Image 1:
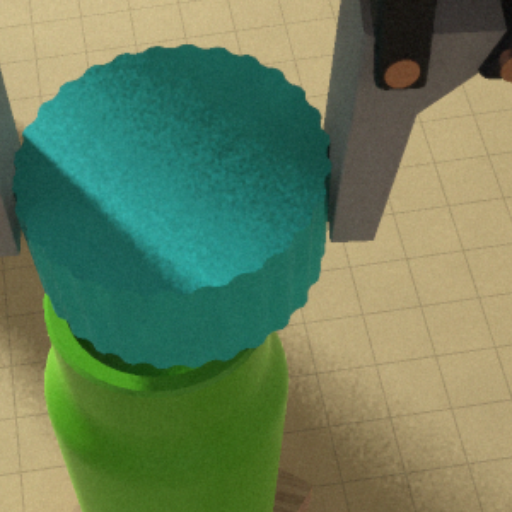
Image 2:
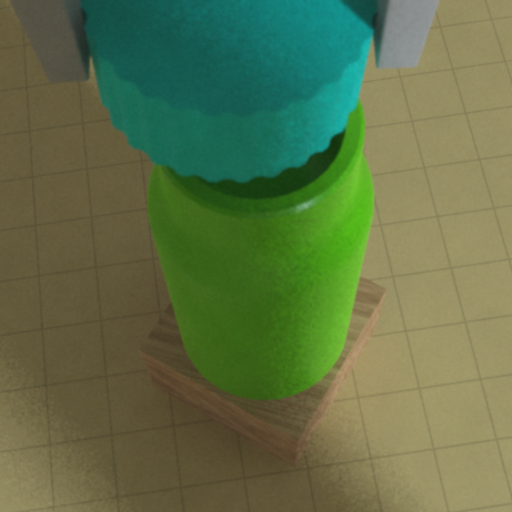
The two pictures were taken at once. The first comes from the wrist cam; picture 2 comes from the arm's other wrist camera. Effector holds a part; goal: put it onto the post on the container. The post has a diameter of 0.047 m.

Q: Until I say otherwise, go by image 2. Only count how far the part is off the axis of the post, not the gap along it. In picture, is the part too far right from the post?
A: No
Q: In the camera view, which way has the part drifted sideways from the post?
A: To the left
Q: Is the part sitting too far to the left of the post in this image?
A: Yes
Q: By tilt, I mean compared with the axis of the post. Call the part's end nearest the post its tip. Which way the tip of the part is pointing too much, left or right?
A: It points too much to the left.
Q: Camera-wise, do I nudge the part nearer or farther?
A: nearer
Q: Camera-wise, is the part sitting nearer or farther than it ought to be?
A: farther
